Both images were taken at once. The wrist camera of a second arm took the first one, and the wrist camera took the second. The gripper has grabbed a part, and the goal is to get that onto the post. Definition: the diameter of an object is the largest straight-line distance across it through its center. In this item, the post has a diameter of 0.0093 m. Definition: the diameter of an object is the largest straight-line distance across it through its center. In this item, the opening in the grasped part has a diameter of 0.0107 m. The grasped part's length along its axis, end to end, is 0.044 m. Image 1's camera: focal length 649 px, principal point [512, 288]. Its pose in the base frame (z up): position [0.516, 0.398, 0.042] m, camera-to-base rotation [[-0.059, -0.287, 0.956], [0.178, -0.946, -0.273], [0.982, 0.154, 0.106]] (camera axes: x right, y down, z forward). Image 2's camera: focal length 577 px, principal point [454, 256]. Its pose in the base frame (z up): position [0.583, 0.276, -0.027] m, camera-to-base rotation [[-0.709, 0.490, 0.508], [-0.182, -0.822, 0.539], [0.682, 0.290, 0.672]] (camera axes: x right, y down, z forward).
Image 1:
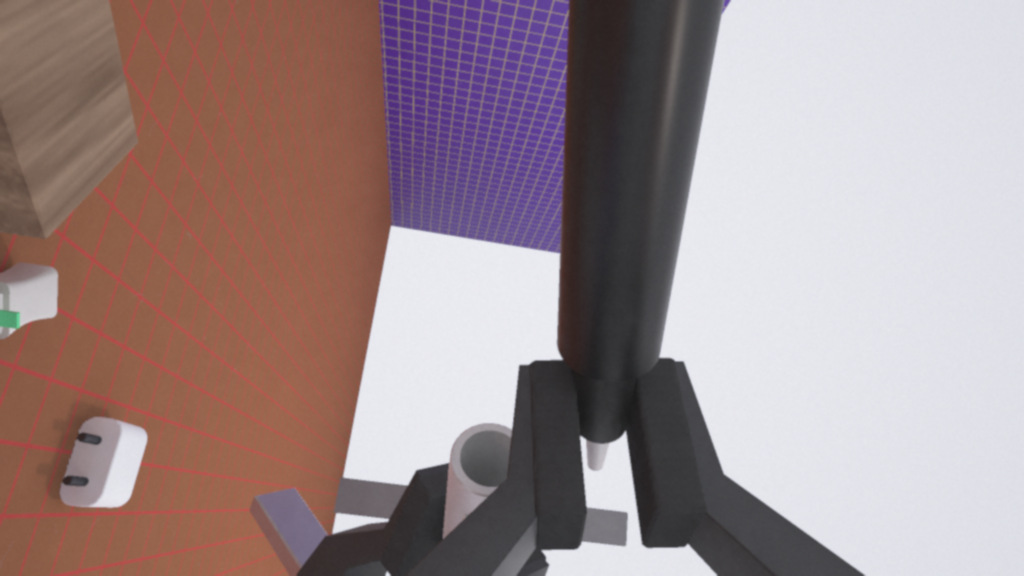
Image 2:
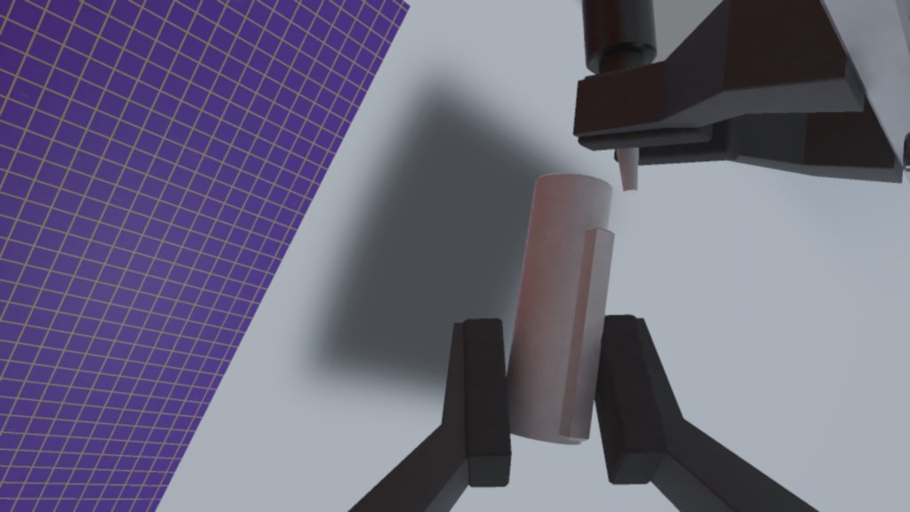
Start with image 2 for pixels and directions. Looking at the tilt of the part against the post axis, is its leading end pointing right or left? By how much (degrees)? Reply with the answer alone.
right, 10°
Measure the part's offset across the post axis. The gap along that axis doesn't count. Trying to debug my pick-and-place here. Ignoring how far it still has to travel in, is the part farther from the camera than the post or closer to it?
Closer
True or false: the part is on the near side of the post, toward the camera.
True
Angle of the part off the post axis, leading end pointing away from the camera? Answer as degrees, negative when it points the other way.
+3
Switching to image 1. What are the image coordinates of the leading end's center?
[490, 457]
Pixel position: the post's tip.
[595, 464]
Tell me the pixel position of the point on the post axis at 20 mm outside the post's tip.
[588, 527]
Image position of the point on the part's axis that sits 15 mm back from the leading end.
[483, 495]
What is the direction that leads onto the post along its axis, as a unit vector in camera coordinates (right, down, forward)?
[-0.02, -0.77, -0.64]
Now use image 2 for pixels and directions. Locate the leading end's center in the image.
[574, 185]
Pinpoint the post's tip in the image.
[630, 191]
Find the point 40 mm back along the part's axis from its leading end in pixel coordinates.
[543, 409]
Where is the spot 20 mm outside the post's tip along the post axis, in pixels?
[637, 291]
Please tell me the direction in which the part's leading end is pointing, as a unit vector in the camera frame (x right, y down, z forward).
[0.16, -0.98, 0.15]
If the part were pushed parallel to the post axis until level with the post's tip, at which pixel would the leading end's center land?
[573, 177]
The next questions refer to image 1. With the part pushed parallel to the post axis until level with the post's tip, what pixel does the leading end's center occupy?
[490, 452]
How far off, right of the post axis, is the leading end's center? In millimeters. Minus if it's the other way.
-17.7
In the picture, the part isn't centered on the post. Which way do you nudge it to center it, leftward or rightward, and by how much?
Rightward, 17.7 mm
